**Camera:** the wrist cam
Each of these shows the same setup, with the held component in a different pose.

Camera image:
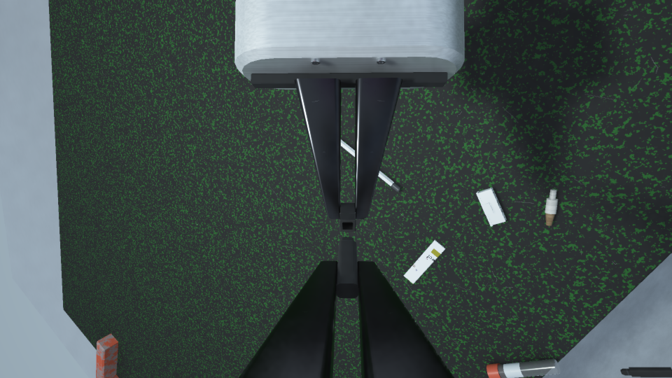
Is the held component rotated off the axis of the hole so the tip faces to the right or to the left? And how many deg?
0 degrees
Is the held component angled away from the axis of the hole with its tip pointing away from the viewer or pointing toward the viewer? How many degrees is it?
0 degrees
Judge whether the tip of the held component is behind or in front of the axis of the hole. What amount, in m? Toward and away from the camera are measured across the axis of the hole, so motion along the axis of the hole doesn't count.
0.0000 m
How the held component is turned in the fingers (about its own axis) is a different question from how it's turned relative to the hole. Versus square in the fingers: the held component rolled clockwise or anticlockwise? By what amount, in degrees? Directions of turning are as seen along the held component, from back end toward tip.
0 degrees
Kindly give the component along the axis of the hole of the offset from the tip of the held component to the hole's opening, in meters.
0.0140 m

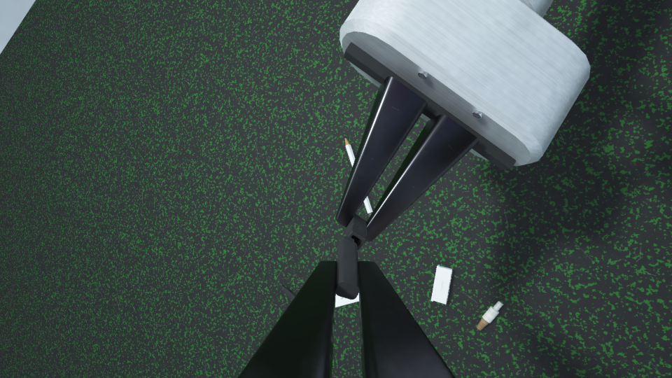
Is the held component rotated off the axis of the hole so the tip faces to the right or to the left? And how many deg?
left, 3 degrees
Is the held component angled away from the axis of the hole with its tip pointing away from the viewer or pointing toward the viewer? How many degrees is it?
toward, 2 degrees
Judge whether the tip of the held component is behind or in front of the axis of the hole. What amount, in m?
in front, 0.0009 m
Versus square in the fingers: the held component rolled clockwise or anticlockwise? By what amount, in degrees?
clockwise, 19 degrees
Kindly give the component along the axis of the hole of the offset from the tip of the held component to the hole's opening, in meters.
0.0003 m

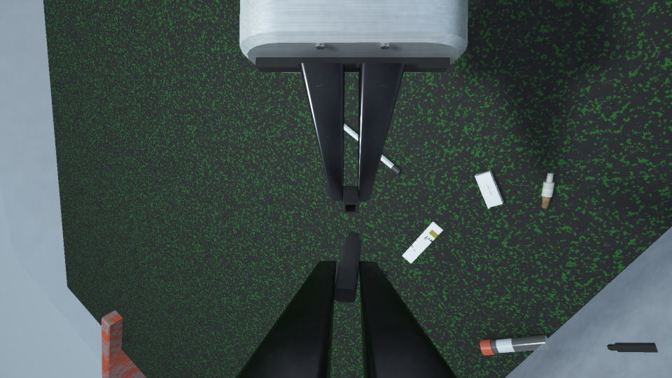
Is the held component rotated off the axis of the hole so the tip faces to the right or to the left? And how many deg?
right, 6 degrees
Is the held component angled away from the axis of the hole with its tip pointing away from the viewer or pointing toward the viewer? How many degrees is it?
toward, 4 degrees
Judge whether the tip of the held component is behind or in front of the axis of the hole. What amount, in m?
behind, 0.0019 m
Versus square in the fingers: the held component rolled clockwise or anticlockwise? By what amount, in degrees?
0 degrees
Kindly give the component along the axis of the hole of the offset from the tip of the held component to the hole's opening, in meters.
0.0241 m

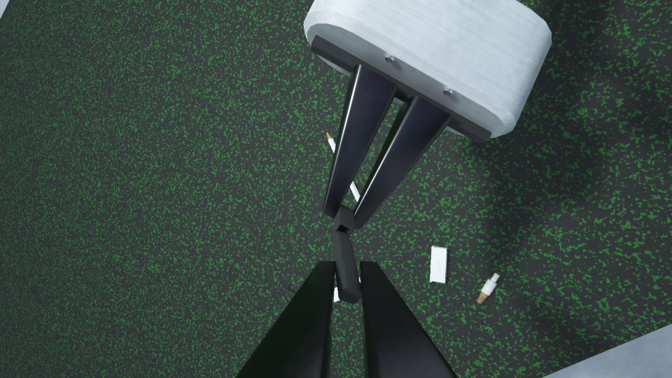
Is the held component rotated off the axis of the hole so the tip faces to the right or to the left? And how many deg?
left, 6 degrees
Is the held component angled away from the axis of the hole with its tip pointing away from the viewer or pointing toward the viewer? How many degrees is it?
toward, 9 degrees
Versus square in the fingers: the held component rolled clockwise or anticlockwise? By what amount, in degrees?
clockwise, 28 degrees
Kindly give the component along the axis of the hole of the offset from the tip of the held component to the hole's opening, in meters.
0.0038 m

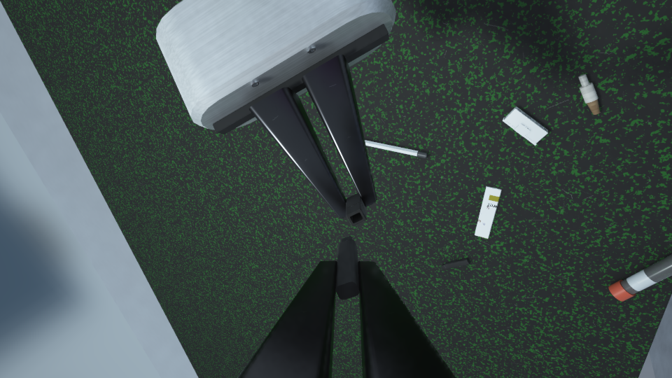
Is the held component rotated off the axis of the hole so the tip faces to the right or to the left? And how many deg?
0 degrees
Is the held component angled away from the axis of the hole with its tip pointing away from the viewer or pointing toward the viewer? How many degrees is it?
0 degrees
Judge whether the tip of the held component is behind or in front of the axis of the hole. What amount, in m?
behind, 0.0070 m
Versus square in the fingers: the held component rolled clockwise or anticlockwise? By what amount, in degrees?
anticlockwise, 23 degrees
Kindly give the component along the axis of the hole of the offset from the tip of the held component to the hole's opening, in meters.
0.0086 m

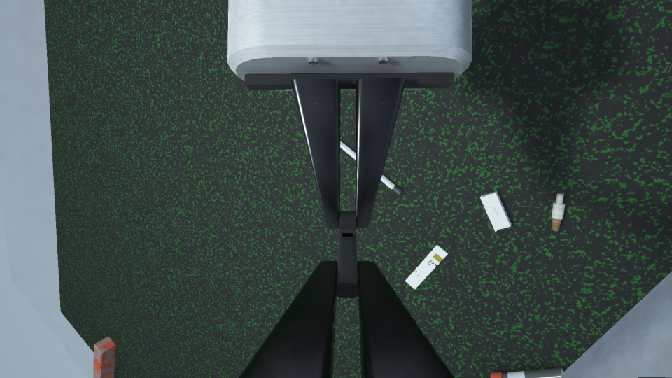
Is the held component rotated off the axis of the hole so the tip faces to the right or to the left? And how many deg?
0 degrees
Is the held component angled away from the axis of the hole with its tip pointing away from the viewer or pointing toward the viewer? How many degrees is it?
0 degrees
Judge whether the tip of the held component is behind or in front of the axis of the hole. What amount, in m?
0.0000 m
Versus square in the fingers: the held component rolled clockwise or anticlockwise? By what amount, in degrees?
0 degrees
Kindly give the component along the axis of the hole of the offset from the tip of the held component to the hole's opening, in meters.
0.0019 m

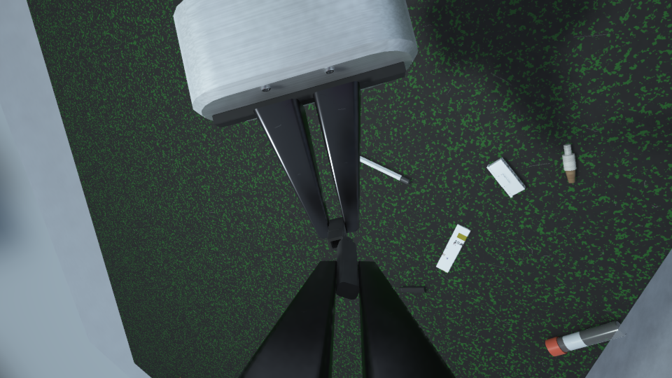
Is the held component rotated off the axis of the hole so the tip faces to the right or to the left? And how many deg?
left, 1 degree
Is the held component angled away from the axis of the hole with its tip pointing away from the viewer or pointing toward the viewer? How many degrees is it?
0 degrees
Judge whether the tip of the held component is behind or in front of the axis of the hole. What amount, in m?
in front, 0.0062 m
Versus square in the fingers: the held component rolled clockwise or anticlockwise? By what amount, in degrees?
clockwise, 19 degrees
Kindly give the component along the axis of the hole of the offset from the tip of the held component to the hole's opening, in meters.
0.0058 m

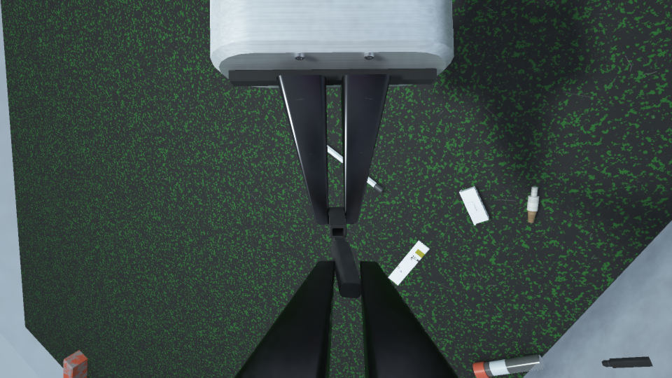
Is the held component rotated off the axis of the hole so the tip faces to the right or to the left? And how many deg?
left, 4 degrees
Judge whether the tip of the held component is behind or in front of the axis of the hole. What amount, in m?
behind, 0.0023 m
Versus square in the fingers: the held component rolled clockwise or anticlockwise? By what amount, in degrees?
clockwise, 12 degrees
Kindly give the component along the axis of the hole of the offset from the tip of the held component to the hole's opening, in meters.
0.0030 m
